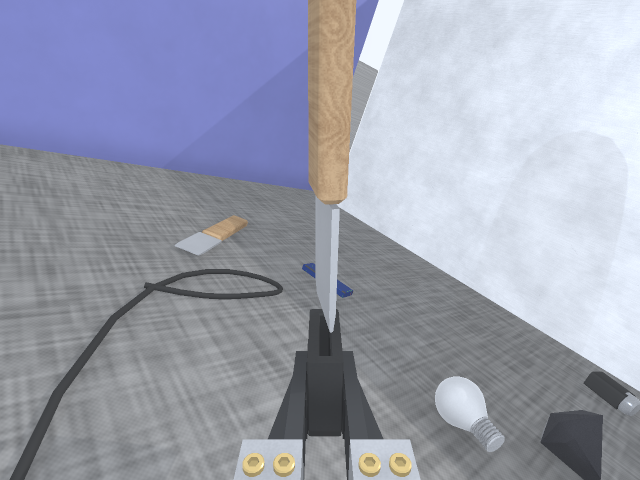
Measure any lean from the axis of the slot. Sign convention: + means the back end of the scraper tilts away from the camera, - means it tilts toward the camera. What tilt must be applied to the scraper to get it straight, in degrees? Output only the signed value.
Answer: +8
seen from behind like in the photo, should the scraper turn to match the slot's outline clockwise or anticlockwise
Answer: clockwise
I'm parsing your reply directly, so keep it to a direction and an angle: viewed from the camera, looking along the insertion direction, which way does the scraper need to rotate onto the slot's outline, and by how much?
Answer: clockwise 11°
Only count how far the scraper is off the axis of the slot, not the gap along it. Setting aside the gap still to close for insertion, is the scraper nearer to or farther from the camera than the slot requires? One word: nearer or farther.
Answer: farther
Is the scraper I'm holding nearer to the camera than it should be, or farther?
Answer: It's farther than it should be.
